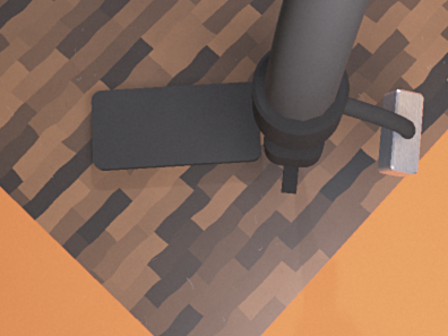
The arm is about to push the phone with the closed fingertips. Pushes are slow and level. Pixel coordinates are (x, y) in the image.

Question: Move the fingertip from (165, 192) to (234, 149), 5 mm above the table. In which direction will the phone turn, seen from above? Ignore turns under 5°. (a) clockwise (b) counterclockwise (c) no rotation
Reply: b
